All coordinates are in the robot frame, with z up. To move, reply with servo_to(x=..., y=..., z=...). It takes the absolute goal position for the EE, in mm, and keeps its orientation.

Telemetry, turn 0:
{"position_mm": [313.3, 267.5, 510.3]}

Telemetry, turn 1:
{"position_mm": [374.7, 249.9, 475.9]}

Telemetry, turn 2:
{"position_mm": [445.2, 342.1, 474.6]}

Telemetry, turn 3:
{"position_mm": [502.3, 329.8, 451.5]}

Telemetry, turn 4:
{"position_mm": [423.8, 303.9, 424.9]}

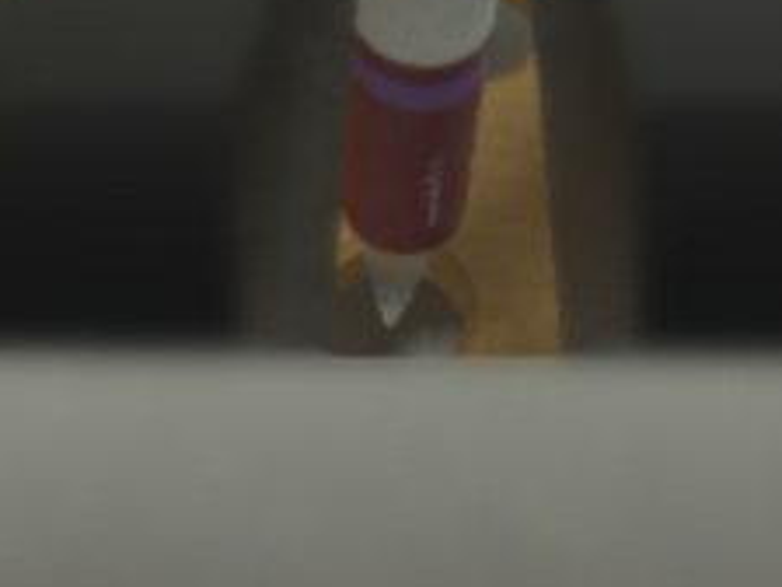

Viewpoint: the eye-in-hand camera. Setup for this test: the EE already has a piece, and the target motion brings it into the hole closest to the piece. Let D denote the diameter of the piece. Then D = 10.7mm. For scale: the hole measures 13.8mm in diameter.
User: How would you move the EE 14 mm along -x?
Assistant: servo_to(x=409.8, y=303.9, z=424.9)
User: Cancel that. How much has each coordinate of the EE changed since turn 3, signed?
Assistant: [-78.5, -25.9, -26.6]
